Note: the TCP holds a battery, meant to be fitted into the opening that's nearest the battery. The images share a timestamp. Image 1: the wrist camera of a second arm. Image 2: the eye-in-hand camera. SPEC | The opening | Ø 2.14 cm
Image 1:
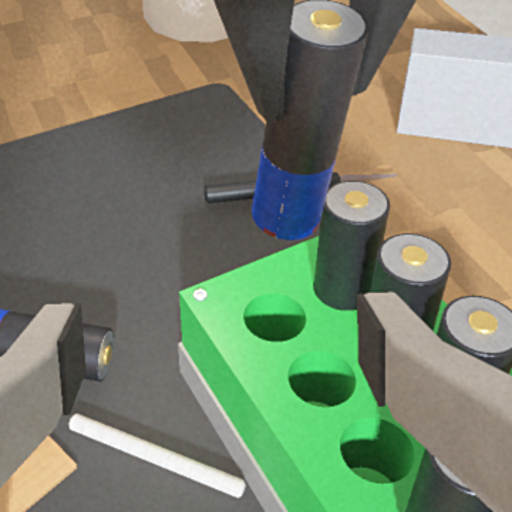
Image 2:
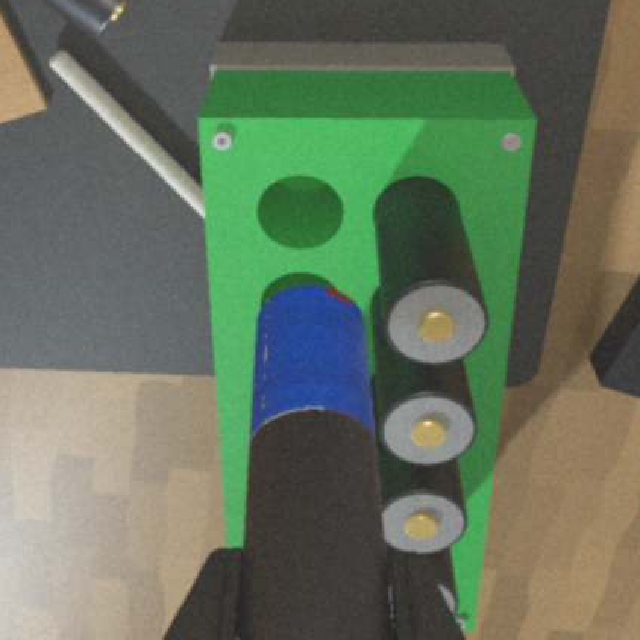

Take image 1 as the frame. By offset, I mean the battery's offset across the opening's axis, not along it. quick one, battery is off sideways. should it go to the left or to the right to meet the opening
to the left

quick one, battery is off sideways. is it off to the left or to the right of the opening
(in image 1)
to the right

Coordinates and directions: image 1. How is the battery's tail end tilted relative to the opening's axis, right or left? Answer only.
Right

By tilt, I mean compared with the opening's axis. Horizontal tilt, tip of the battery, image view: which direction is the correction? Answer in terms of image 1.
Right

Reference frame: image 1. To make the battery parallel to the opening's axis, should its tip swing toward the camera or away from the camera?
Toward

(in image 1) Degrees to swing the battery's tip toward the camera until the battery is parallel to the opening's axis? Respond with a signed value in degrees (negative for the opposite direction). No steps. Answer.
4.3

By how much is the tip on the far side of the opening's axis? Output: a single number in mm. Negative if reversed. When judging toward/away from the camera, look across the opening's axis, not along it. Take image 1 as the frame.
4.0

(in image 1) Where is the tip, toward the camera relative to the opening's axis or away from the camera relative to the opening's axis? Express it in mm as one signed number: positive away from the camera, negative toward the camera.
4.0
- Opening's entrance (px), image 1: (274, 317)
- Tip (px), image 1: (285, 215)
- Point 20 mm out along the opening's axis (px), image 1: (277, 277)
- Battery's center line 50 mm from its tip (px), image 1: (312, 86)
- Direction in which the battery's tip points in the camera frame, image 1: [-0.03, 0.69, 0.73]
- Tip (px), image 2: (310, 324)
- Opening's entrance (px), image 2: (300, 212)
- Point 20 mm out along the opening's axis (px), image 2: (297, 261)
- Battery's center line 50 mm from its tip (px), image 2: (314, 590)
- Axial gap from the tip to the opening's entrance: 44.1 mm
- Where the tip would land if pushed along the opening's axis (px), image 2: (314, 204)
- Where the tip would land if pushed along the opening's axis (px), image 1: (279, 308)
